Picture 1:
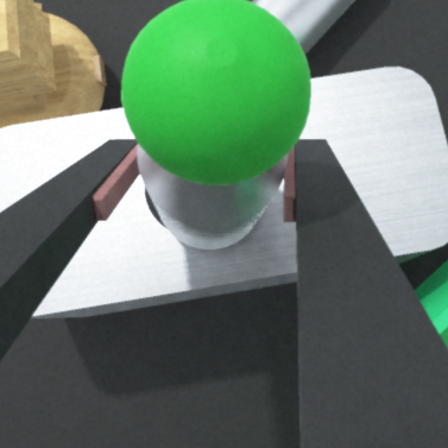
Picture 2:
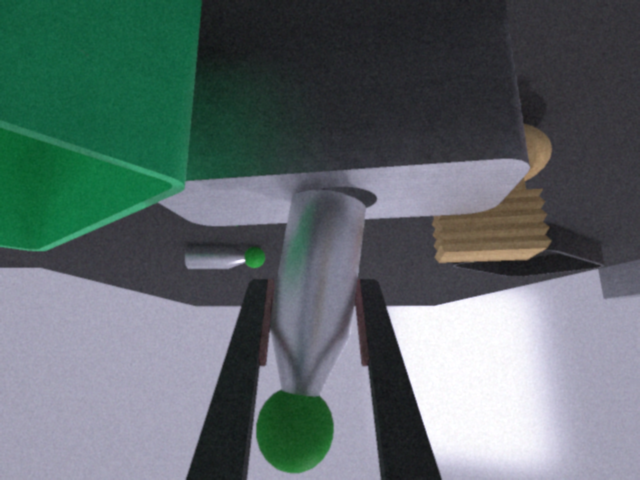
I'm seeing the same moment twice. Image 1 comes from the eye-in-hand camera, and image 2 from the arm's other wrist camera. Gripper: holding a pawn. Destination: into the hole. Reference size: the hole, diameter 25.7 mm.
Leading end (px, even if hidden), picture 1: [210, 196]
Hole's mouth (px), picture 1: [197, 183]
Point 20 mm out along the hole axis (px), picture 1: [181, 162]
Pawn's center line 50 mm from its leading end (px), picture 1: [215, 134]
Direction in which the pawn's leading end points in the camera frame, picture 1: [-0.13, 0.28, 0.95]
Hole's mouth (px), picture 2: [338, 200]
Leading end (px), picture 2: [328, 204]
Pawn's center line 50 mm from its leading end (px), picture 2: [304, 362]
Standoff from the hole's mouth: 2.5 mm
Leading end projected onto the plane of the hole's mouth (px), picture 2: [328, 197]
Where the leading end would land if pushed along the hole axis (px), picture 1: [211, 198]

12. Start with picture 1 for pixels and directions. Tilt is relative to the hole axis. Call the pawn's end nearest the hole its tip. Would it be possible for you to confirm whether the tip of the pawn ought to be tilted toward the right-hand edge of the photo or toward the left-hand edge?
It ought to be tilted toward the right-hand edge.

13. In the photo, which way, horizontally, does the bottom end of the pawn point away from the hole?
Left

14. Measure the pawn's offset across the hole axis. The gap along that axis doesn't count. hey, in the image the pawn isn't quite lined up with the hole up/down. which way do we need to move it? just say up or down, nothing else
up

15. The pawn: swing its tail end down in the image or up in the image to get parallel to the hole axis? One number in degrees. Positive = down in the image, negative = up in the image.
-1

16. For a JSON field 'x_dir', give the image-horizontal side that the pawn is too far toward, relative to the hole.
right

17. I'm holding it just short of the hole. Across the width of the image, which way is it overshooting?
To the right.

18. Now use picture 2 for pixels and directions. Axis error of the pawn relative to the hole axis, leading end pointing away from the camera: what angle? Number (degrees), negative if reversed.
1
